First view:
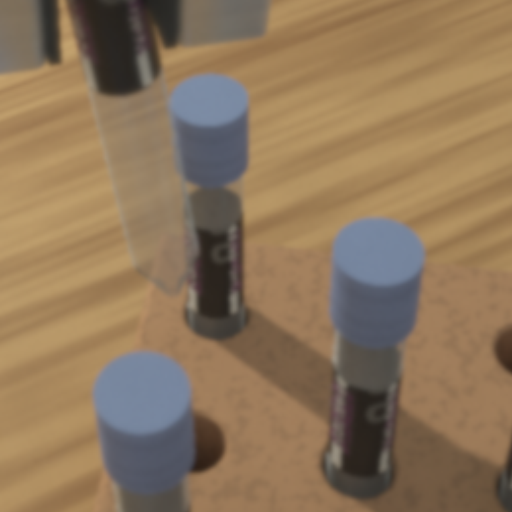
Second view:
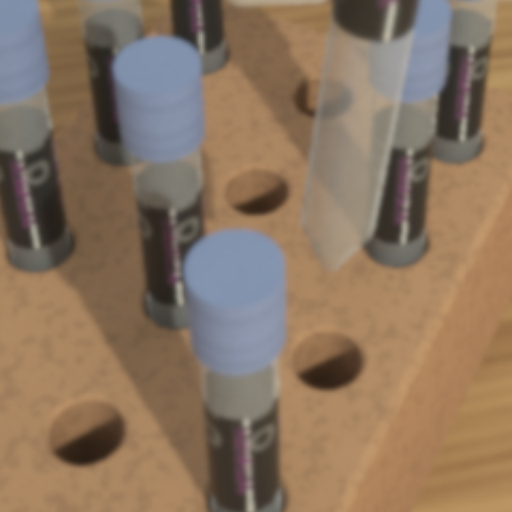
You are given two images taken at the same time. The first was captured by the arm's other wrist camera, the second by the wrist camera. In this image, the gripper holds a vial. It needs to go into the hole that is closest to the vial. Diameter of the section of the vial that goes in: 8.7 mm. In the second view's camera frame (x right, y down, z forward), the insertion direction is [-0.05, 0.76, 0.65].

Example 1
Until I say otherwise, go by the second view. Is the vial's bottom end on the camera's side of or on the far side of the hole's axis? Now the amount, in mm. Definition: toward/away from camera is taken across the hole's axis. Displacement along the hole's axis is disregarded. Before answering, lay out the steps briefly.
The second view: bottom at [330, 264], hole at [327, 357]
The first view: bottom at [173, 290], hole at [192, 441]
Let g be the gap along the axis, d the offset away from the second view's camera, and s the offset to the right in the second view
s ≈ 0.1 mm
In the second view it looks 11.0 mm out along the axis: 0.59 g + 0.81 d = 11.0
In the first view it looks 19.2 mm out along the axis: 0.54 g - 0.82 d - 0.18 s = 19.2
Solving: g = 26.7 mm, d = -5.9 mm
Answer: 5.9 mm to the camera's side
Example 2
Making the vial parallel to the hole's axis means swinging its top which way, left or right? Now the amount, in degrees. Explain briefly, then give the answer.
Bottom at [330, 264]
30 mm back along its center line: [361, 83]
If it were straight, that would be at [333, 82]
The difference has a component of 27.7 px right
At about 9.36 px/mm, that's 27.7 / 9.36 = 3.0 mm
Its top leans asin(3.0 / 30) = 6° that way, so its bottom points left
Answer: 6° left
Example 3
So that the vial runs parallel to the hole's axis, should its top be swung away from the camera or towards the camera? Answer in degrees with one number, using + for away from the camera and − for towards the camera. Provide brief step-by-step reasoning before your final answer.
Bottom at [330, 264]
30 mm back along its center line: [361, 83]
If it were straight, that would be at [333, 82]
The difference has a component of 0.5 px away from the camera
At about 6.37 px/mm, that's 0.5 / 6.37 = 0.1 mm
Its top leans asin(0.1 / 30) = 0° that way
Answer: 0
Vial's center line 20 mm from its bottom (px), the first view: [150, 188]
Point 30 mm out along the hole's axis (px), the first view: [184, 307]
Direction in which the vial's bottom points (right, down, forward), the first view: [0.18, 0.73, 0.66]
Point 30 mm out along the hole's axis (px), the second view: [330, 210]
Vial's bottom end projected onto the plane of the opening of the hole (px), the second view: [327, 393]
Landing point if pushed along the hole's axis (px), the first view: [181, 408]
